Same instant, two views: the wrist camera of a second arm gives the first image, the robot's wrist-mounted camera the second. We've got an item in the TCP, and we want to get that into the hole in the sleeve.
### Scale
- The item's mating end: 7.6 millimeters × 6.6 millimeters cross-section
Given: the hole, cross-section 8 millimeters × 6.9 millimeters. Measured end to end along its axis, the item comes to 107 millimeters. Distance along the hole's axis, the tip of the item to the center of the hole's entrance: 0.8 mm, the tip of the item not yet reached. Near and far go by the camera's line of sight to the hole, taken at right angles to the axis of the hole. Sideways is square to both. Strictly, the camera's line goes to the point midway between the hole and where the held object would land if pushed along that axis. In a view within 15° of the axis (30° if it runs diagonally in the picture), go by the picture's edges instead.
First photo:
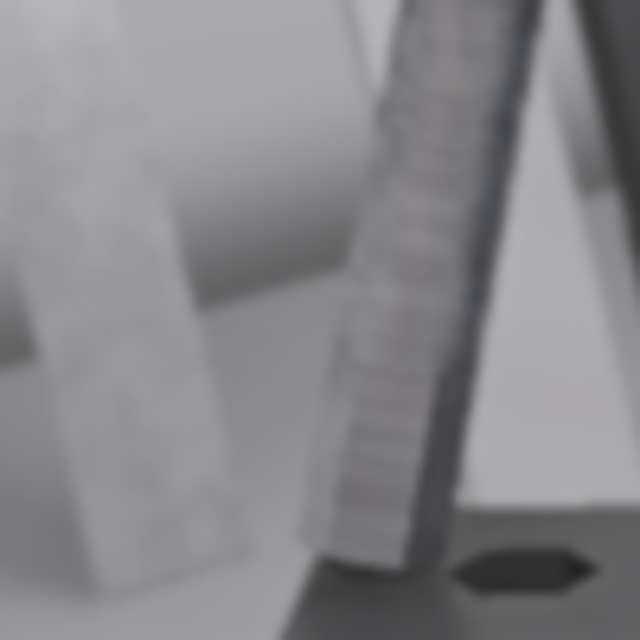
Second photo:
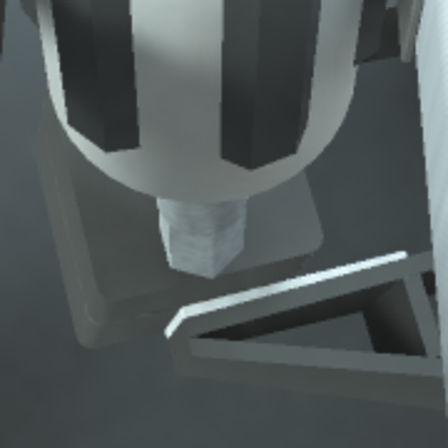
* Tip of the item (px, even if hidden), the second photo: (201, 240)
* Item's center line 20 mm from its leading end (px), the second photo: (201, 140)
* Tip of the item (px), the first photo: (369, 555)
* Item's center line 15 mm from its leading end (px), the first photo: (425, 257)
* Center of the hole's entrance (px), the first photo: (523, 571)
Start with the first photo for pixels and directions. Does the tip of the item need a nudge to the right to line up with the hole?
Yes
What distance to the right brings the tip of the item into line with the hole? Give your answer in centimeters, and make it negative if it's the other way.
0.76
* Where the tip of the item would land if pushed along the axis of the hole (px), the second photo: (200, 242)
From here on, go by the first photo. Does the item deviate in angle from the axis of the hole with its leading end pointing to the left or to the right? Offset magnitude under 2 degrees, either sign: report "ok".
Left
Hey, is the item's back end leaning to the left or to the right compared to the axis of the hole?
Right
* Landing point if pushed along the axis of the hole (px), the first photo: (370, 570)
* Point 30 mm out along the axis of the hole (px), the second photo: (238, 44)
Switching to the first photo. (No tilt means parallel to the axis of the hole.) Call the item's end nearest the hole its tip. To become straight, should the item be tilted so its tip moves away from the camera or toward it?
It should be tilted so its tip moves away from the camera.
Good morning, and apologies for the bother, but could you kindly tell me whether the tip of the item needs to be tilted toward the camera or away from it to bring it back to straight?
Away
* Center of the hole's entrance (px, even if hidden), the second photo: (184, 156)
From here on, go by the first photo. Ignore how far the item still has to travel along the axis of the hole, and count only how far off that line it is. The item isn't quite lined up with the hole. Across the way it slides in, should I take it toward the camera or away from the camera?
toward
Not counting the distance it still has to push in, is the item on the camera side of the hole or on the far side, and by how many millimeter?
On the far side, 1.3 mm.
